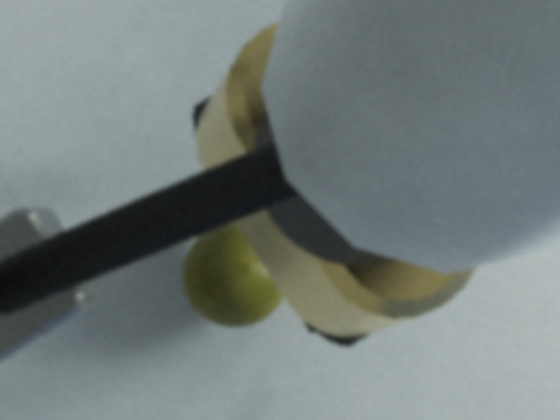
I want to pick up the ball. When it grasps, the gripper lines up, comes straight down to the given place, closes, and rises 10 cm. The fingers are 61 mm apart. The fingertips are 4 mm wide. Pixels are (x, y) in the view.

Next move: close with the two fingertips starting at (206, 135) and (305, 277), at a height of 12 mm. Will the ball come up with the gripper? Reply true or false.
false
